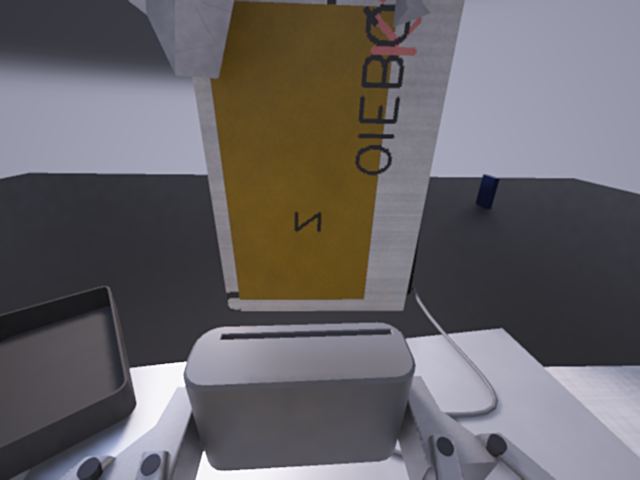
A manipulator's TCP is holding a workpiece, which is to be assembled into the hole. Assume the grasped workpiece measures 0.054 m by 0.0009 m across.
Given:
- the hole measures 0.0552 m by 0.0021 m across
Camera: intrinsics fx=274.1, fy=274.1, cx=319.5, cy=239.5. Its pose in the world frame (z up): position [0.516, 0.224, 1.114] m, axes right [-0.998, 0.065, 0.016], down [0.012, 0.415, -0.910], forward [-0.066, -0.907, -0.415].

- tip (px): [317, 310]
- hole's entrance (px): [308, 334]
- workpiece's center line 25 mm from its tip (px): [318, 238]
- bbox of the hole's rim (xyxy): [221, 329, 391, 339]
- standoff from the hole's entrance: 9.4 mm
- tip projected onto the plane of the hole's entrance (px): [316, 332]
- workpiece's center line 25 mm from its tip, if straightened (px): [318, 238]

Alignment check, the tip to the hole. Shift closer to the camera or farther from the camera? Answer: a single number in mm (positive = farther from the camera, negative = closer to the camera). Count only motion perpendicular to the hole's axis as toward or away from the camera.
-0.7

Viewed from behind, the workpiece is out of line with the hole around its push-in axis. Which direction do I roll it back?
Counterclockwise

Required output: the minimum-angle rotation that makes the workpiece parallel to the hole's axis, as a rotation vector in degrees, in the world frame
[0, 0, 0]

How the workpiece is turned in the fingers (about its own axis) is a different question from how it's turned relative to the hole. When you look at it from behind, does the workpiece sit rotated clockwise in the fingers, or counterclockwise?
clockwise

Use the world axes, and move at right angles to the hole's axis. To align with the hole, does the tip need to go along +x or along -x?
+x

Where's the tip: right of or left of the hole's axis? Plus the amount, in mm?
2.7 mm right

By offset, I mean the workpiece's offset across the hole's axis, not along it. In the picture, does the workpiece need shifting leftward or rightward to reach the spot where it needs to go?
It needs shifting leftward.
